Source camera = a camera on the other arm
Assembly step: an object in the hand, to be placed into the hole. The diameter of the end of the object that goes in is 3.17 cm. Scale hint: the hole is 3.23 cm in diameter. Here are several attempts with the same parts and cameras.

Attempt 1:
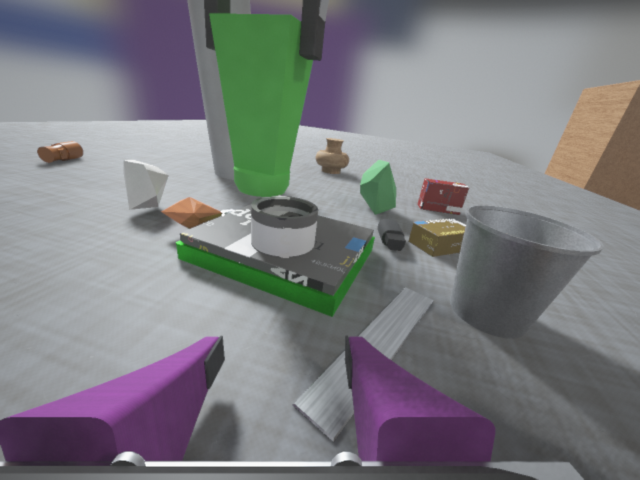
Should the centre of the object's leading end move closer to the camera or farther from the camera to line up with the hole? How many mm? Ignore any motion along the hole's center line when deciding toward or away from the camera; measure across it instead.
closer, 8 mm
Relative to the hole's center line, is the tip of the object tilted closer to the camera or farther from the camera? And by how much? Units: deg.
0.0°
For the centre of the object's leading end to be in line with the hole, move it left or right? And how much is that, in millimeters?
right, 14 mm

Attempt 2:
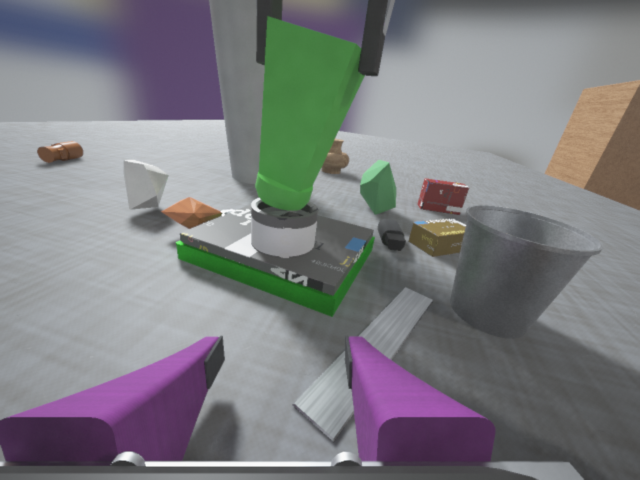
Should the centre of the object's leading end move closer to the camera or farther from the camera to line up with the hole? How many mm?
closer, 1 mm
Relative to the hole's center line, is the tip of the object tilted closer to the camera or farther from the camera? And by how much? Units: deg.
farther, 4.3°
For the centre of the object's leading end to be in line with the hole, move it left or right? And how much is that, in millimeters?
right, 3 mm

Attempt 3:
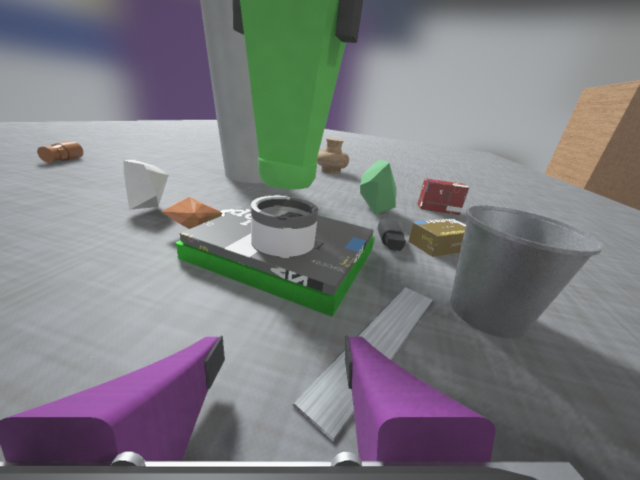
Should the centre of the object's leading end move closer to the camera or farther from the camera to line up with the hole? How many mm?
0 mm
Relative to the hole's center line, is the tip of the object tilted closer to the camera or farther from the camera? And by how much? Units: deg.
0.0°
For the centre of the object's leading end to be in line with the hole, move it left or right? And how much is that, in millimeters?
0 mm

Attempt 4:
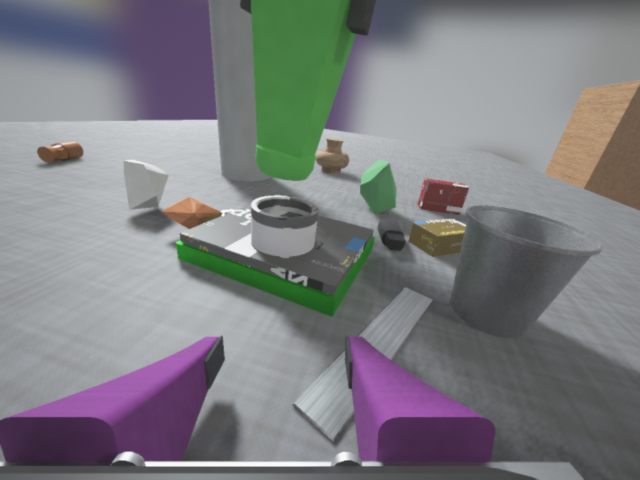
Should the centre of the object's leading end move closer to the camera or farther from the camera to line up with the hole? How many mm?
0 mm
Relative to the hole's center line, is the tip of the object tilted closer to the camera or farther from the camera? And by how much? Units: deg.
farther, 2.7°
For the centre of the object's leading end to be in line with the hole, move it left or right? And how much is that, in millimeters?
right, 2 mm
